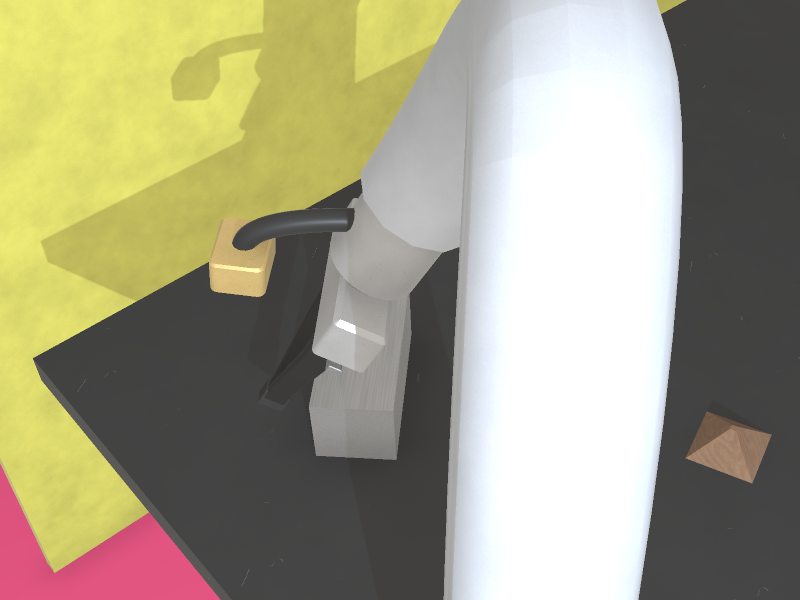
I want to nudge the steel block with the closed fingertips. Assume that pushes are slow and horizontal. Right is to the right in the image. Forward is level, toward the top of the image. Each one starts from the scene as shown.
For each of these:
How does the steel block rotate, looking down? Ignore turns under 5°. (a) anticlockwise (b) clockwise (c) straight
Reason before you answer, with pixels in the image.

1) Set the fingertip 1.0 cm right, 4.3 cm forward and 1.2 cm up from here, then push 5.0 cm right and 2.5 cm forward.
Center of mass: [363, 367]
Path: [287, 343] to [358, 316]
Looking along the push, its line passes 3.1 cm left of the center of mass.
Pushing on the left turns it clockwise.
Answer: b

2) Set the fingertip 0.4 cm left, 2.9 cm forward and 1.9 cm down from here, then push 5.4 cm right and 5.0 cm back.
Center of mass: [363, 367]
Path: [272, 387] to [343, 441]
Looking along the push, its line passes 5.0 cm right of the center of mass.
Pushing on the right turns it counterclockwise.
Answer: a
